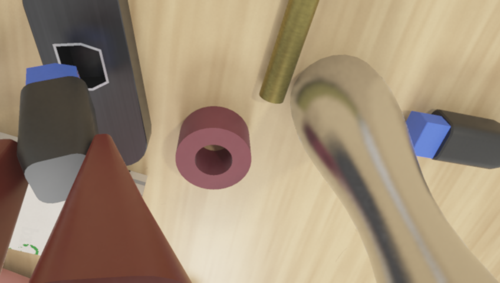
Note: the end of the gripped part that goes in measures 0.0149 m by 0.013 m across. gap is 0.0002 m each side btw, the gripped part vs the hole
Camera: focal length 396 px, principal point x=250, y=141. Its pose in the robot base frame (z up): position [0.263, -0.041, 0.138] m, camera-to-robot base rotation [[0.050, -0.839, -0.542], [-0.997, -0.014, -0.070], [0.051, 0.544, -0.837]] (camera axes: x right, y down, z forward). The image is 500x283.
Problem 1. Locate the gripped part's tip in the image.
x=58, y=84
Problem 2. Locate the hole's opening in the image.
x=82, y=67
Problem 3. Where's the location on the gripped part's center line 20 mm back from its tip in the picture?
x=60, y=124
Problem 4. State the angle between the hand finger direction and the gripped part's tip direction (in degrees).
18.1
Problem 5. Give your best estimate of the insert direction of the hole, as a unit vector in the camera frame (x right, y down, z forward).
[-0.05, -0.54, 0.84]
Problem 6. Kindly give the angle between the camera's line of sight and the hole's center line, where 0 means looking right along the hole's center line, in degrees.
29.3
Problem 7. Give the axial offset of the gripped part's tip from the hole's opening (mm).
12
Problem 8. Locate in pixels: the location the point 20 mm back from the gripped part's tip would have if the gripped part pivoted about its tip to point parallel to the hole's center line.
x=31, y=116
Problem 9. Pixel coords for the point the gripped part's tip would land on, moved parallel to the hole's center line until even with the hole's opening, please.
x=71, y=68
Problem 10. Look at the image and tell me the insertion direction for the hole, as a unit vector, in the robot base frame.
[0.00, 0.00, -1.00]
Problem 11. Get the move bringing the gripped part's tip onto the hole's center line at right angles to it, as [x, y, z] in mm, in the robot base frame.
[0.5, -3.6, 0.0]
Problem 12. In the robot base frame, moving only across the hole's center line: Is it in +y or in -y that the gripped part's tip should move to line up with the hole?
-y
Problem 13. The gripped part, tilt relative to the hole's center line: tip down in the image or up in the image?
up
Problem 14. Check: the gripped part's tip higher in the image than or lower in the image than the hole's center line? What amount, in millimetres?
0 mm
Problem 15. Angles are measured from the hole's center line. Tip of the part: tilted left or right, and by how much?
Left by 18.3°
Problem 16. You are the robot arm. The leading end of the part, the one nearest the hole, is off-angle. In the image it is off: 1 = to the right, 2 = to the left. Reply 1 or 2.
2
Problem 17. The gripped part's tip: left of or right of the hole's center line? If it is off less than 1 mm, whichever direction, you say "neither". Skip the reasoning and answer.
left
